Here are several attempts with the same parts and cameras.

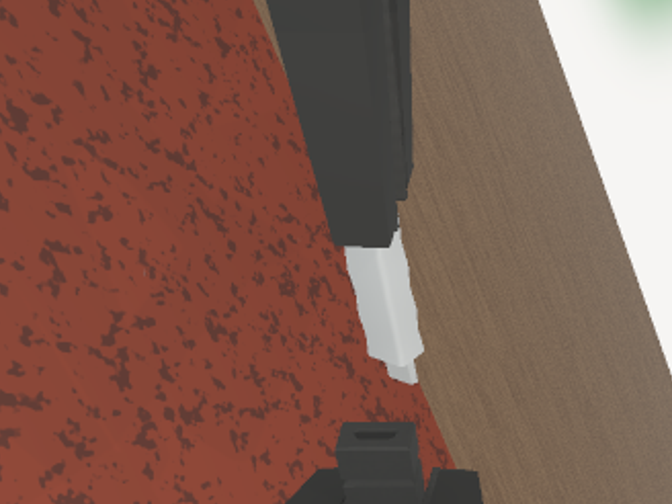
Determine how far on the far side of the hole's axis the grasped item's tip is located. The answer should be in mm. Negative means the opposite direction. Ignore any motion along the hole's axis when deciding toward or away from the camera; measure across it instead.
8.1
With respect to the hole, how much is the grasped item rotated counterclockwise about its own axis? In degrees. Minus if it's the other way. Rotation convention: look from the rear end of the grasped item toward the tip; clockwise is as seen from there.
-32
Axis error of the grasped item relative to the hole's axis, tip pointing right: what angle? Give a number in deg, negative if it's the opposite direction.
3

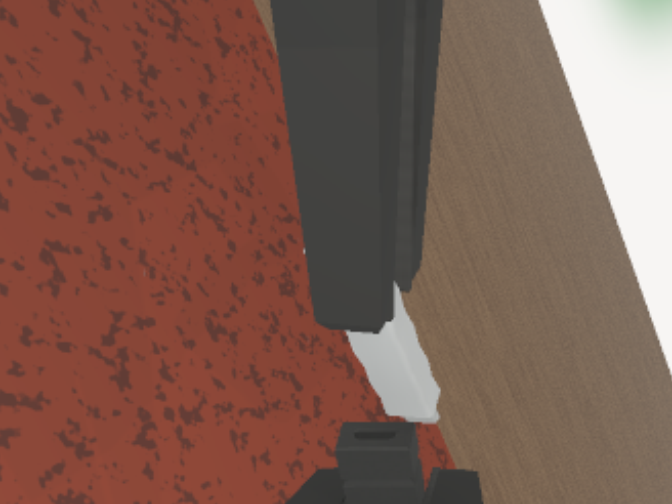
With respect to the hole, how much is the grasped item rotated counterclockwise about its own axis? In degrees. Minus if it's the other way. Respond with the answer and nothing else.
-10
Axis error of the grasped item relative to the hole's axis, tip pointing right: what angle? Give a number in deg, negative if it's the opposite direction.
10
